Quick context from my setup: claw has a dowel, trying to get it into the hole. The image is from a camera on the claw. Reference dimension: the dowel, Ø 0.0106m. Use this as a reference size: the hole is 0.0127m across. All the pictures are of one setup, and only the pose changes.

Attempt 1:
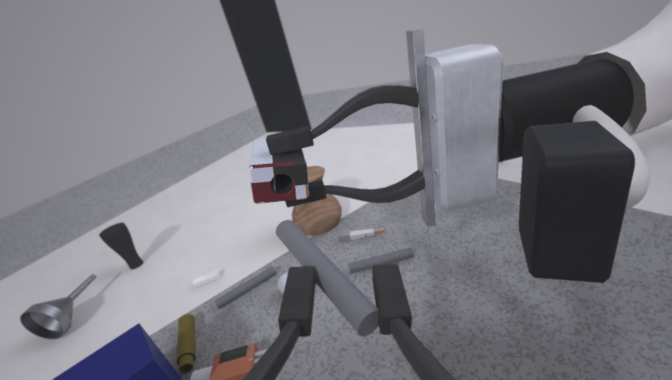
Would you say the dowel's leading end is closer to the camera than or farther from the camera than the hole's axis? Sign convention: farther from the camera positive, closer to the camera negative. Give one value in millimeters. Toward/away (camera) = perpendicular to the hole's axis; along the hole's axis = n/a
12.1

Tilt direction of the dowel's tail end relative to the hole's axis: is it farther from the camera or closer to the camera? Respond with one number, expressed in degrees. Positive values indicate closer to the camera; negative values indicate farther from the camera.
0

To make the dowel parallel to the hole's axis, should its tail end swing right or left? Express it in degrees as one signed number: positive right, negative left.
-22
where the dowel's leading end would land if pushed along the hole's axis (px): (283, 203)

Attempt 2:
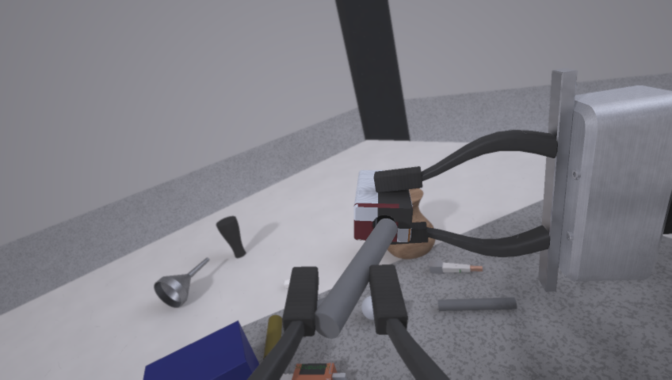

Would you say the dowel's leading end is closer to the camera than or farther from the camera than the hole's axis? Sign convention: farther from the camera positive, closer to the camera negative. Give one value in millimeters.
-4.7

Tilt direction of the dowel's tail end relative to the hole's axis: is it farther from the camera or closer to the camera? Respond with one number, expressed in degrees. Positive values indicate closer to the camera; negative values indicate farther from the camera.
3

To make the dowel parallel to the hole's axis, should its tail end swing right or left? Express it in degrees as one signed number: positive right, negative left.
19
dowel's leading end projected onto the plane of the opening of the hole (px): (387, 218)

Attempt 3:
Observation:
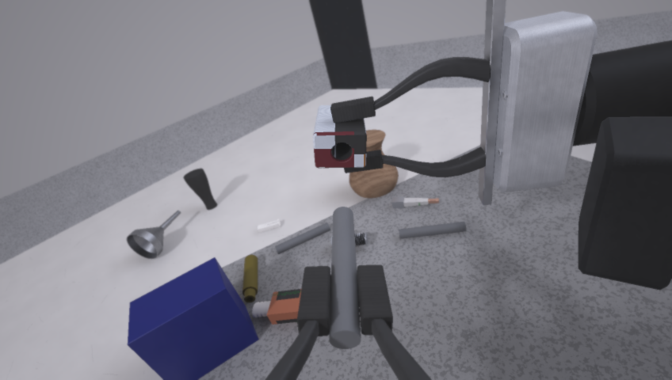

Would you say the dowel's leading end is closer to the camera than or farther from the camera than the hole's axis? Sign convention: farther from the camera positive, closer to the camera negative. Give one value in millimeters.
14.9

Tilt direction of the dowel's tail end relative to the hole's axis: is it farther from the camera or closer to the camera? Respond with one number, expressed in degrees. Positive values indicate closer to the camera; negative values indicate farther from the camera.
1

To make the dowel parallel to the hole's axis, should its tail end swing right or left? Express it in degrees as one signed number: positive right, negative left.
0
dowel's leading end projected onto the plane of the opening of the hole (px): (342, 174)

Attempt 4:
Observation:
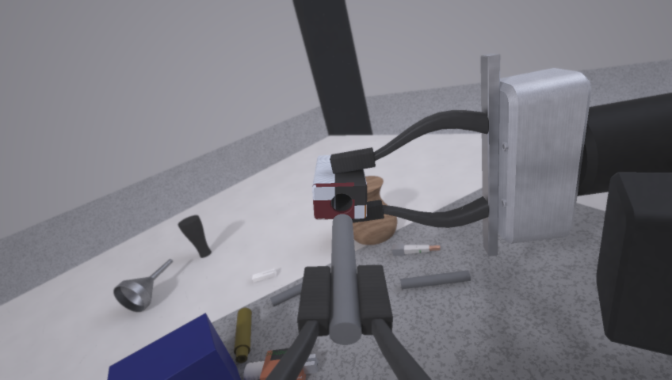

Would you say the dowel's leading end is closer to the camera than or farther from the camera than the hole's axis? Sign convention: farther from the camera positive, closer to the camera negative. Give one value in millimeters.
0.0

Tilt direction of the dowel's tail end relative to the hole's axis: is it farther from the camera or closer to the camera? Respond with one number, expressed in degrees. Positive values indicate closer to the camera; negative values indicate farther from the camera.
0

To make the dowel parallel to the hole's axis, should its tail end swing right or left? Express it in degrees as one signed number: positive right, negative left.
0
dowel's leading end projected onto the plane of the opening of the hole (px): (341, 203)

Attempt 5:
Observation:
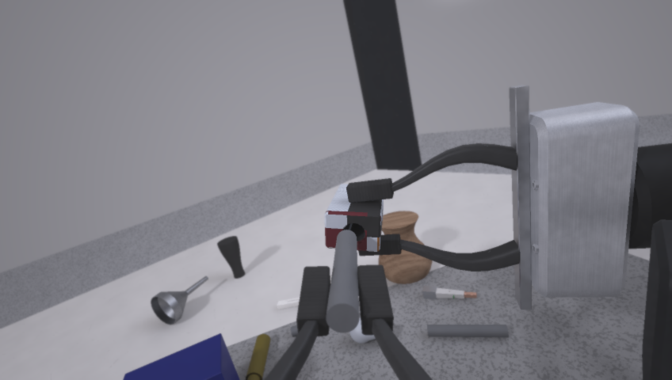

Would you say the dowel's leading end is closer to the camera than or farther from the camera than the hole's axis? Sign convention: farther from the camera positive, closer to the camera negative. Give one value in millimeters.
-1.0

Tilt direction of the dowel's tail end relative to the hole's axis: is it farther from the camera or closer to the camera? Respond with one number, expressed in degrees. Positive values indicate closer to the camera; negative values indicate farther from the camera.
9

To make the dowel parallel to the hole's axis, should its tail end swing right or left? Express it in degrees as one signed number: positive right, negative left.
-5
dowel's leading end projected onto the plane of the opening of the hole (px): (349, 231)

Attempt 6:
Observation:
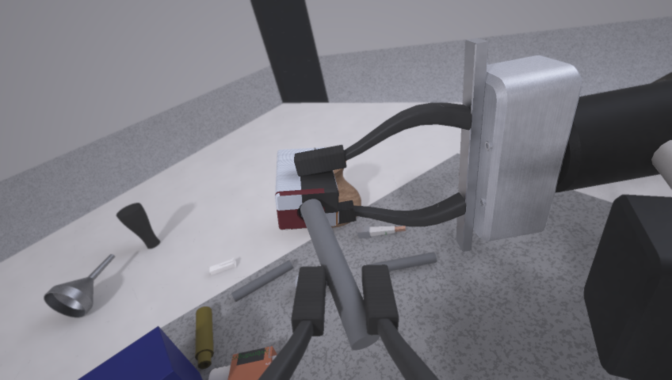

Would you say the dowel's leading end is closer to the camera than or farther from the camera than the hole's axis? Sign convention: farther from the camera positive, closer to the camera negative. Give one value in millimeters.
-4.9

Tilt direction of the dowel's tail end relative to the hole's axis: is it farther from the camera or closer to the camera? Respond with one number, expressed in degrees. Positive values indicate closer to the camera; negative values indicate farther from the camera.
-11

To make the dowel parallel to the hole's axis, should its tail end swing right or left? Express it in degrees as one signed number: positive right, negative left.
-11
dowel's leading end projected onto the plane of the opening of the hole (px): (310, 204)

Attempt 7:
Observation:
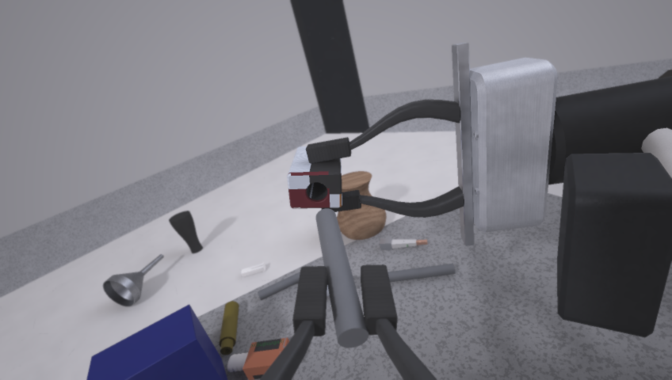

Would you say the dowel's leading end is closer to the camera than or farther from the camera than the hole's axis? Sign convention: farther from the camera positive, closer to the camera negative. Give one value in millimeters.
0.4

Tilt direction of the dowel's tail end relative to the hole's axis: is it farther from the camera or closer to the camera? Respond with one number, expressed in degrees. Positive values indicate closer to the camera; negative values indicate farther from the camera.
-4

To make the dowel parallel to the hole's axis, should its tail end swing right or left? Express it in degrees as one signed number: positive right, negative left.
-10
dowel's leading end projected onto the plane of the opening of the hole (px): (327, 194)

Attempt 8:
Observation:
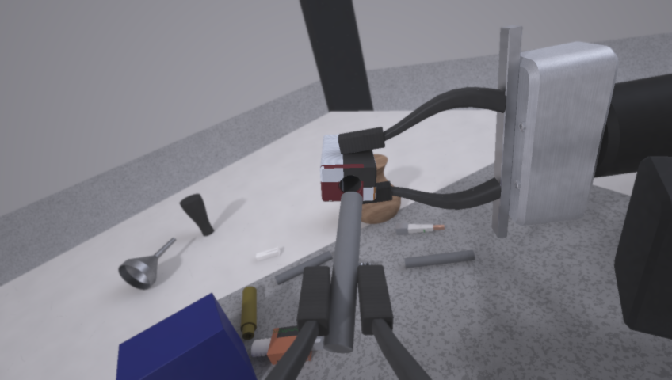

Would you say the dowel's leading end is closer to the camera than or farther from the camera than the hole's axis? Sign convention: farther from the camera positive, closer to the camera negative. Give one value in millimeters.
-5.8

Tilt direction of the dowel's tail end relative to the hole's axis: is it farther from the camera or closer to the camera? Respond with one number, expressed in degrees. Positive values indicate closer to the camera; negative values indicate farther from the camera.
-18

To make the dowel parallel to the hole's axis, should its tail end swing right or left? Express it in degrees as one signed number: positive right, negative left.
7
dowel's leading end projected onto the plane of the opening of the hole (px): (350, 176)
